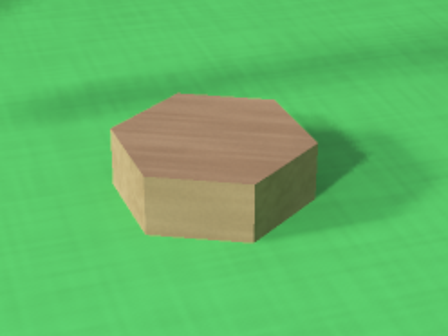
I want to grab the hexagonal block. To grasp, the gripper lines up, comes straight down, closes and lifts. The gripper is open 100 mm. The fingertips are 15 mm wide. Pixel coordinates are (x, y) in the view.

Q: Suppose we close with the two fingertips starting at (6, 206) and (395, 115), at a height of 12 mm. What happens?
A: It's held firmly, and lifts cleanly.
